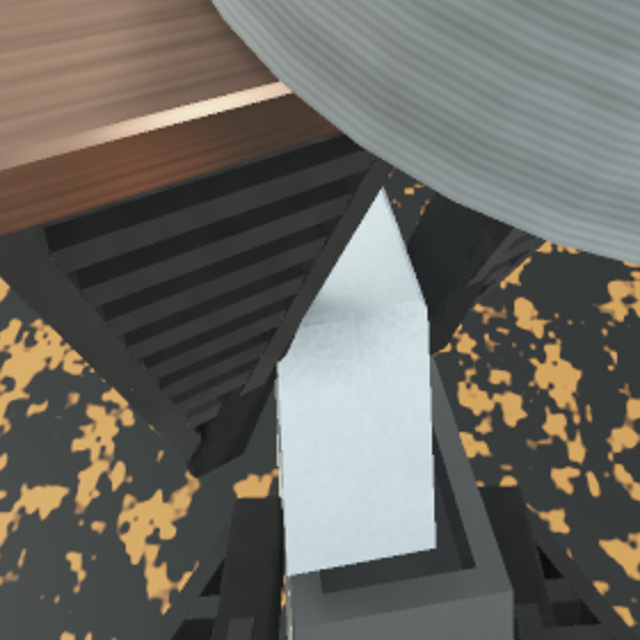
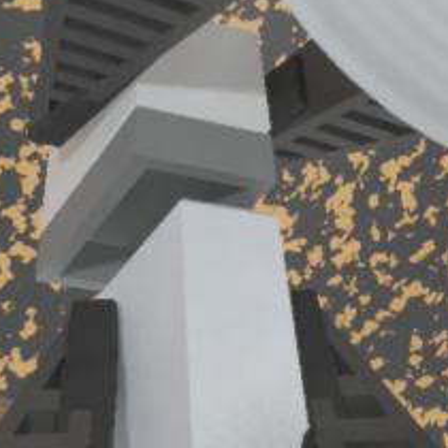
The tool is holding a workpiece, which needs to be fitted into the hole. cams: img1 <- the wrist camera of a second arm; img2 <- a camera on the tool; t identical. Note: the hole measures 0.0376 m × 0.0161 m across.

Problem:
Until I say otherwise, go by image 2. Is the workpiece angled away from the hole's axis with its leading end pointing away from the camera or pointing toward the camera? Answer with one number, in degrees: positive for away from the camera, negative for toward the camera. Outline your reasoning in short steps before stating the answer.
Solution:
If it were straight, the workpiece would be seen about 69° from end-on
It's seen about 69° from end-on
Its tail end leans 69 - 69 = 0°
So: 0
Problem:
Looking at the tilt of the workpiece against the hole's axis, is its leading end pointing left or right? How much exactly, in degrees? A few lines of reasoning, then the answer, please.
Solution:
Leading end at (176, 260)
10 mm back along its center line: (180, 344)
If it were straight, that would be at (178, 345)
The difference has a component of 1.8 px right
At about 7.17 px/mm, that's 1.8 / 7.17 = 0.3 mm
Its tail end leans asin(0.3 / 10) = 2° that way, so its leading end points left
So: left, 2°
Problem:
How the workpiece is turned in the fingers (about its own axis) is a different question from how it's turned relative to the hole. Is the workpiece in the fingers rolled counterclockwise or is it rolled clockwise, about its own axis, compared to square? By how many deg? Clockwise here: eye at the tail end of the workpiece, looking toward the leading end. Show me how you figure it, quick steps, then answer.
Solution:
Across its leading end, its midline runs from (134, 254) to (217, 266)
Square in the fingers, that would run from (130, 263) to (222, 258)
So it's rolled about 25° clockwise
So: clockwise, 25°
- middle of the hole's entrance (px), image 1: (371, 436)
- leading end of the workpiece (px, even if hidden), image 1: (339, 424)
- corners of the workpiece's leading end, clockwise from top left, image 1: (276, 335), (371, 321), (428, 549), (293, 574)
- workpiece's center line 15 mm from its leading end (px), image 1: (335, 306)
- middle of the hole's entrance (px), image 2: (147, 235)
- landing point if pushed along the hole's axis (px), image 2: (176, 234)
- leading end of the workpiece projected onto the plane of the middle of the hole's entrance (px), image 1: (340, 451)
